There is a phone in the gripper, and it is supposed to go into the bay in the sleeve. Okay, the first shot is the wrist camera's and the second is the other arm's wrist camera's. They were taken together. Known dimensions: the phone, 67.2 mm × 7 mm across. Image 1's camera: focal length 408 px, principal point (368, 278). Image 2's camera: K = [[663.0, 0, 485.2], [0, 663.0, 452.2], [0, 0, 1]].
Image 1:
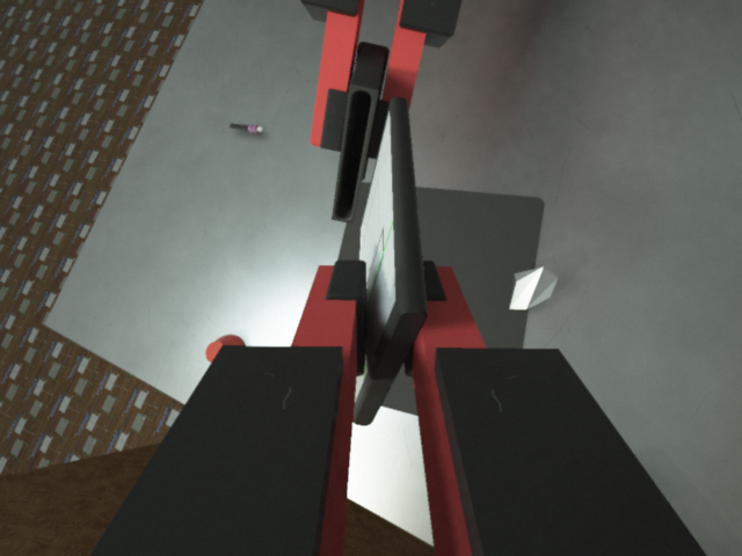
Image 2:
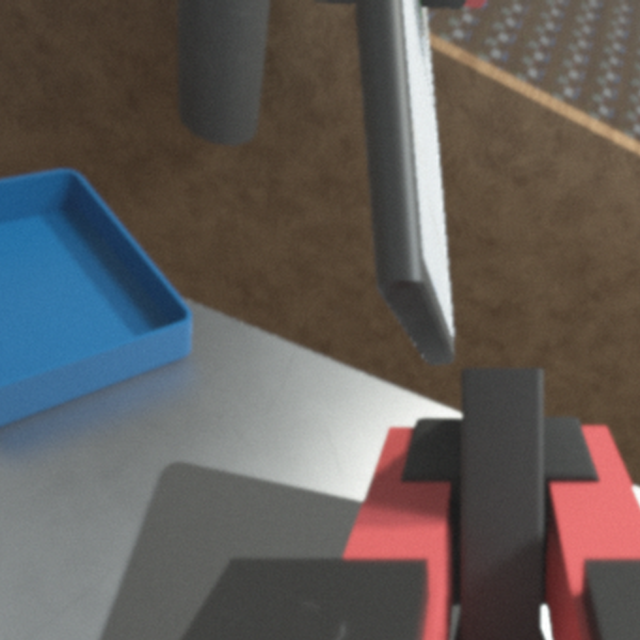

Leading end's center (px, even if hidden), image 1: (381, 170)
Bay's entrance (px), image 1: (351, 164)
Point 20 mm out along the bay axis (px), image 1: (345, 189)
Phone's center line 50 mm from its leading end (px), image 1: (381, 252)
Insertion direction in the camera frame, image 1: [0.10, -0.74, 0.66]
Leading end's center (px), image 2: (425, 336)
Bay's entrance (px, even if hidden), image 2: (497, 397)
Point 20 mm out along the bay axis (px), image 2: (497, 298)
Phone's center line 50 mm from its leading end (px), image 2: (405, 78)
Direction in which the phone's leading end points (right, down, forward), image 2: [0.08, 1.00, -0.03]
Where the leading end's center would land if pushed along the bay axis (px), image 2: (425, 393)
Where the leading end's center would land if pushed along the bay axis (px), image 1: (383, 157)
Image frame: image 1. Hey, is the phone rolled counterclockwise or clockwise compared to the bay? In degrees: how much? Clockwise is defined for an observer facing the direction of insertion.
Clockwise, 1°
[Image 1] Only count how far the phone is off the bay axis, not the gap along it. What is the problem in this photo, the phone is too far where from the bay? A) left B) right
B
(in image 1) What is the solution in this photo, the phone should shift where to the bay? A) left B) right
A
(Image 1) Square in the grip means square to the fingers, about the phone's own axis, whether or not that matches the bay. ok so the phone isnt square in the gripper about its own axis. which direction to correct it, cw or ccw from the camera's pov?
ccw
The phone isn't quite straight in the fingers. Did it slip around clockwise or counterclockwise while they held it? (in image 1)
It slipped around clockwise, 12 degrees.
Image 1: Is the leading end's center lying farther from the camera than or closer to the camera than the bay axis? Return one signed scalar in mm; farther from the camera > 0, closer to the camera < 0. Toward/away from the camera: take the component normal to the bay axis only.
-6.8
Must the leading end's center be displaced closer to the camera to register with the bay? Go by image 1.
No
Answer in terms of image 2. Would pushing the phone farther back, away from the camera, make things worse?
No
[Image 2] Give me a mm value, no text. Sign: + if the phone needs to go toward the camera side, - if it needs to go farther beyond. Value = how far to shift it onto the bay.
-6.3
